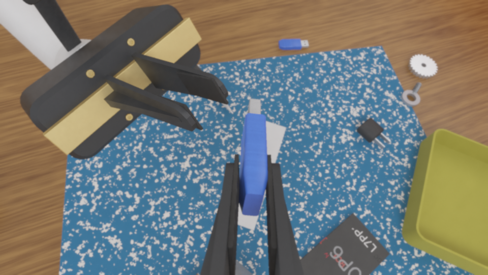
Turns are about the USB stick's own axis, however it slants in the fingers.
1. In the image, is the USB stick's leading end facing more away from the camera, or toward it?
Away
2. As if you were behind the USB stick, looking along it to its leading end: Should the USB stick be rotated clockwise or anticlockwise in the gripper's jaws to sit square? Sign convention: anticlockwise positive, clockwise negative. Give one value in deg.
8
